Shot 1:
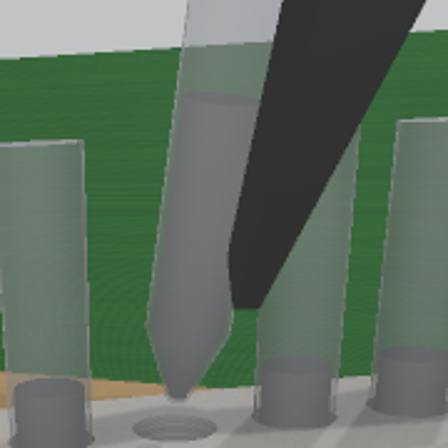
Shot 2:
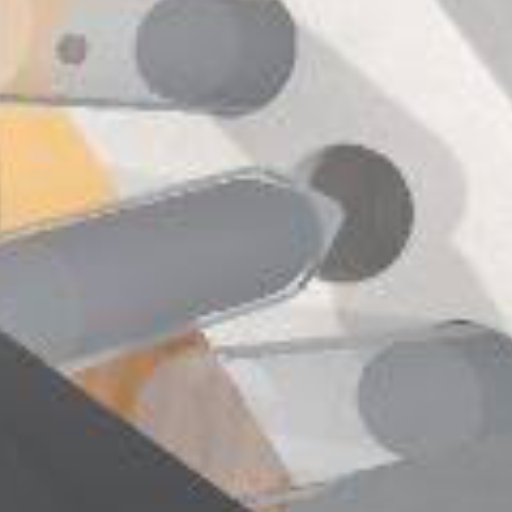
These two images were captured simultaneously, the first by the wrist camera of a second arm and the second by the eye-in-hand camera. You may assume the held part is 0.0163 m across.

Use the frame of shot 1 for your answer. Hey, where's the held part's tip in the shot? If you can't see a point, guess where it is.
(176, 399)
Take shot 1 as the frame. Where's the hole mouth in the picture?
(174, 427)
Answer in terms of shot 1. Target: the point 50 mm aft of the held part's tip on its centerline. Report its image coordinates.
(218, 132)
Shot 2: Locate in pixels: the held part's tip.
(327, 214)
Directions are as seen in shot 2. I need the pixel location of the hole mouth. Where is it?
(341, 214)
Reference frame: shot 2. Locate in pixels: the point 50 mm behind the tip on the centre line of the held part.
(59, 294)
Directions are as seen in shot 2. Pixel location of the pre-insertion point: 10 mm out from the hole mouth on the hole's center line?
(299, 214)
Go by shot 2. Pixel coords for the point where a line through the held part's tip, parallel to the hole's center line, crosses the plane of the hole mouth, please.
(350, 214)
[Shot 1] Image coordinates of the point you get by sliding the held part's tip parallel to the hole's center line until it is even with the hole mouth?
(176, 426)
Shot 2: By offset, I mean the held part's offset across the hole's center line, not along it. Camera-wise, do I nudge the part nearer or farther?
farther
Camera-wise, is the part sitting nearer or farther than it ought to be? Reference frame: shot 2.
nearer
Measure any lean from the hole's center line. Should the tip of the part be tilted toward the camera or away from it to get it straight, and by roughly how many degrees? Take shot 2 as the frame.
Away from the camera, 4°
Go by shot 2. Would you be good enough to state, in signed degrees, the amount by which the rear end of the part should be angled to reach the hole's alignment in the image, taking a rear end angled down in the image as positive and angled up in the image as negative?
-9°
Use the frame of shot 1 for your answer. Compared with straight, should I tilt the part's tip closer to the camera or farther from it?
Closer to the camera.
